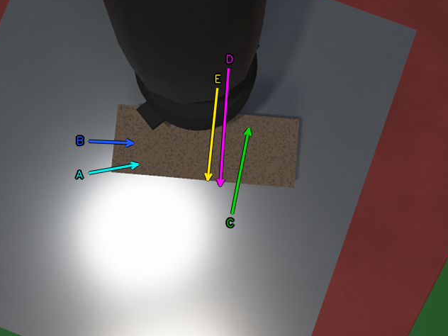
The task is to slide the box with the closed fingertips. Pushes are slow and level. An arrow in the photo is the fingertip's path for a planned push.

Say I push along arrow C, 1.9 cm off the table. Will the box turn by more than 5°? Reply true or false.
true
